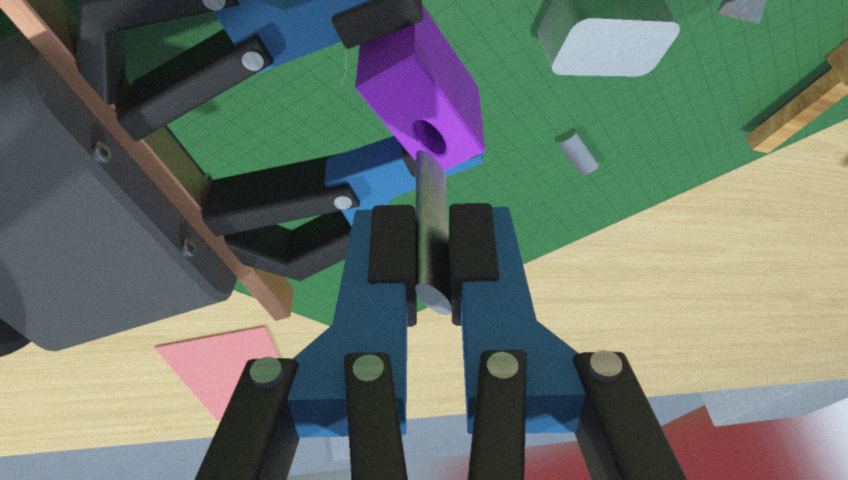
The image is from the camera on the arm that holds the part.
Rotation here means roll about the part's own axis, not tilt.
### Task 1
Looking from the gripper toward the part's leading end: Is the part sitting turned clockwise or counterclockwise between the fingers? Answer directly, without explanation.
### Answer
Counterclockwise
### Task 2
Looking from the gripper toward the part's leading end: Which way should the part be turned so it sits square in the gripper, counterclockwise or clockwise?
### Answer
Clockwise
